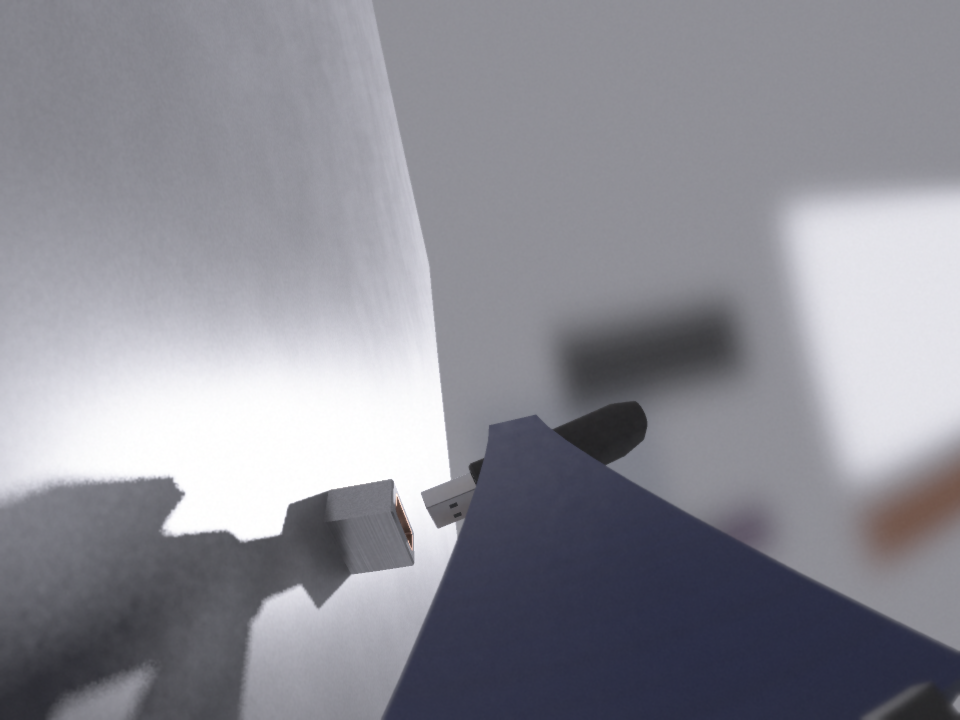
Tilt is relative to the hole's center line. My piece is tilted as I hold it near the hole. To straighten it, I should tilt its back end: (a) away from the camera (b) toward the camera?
b
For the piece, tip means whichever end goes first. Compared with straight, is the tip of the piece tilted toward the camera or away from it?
The tip is tilted 5° toward the camera.
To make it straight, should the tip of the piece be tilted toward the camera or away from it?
The tip should be tilted 5° away from the camera.
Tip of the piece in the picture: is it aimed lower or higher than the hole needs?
lower
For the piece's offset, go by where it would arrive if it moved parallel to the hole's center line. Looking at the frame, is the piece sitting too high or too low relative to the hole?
Too high
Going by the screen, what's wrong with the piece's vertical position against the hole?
It's high
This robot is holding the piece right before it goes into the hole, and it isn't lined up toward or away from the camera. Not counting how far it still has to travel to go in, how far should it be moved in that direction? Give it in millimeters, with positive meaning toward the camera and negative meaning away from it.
+5 mm
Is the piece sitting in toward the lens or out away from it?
out
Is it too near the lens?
No
